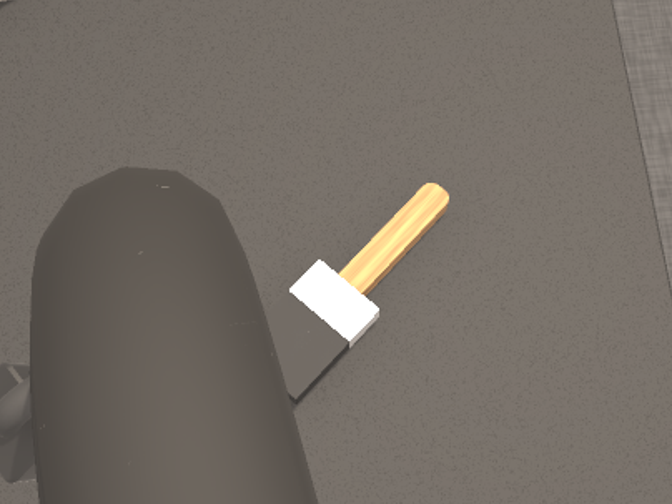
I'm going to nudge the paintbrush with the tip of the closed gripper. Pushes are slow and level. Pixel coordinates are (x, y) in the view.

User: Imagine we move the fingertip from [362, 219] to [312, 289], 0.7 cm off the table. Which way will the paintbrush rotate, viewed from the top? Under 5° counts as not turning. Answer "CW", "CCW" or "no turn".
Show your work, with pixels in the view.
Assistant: In the view, it goes mostly down.
The center of mass is at [340, 296].
The push's line passes left of the center of mass.
Pushing down, left of the center of mass, turns it counterclockwise.
Answer: CCW
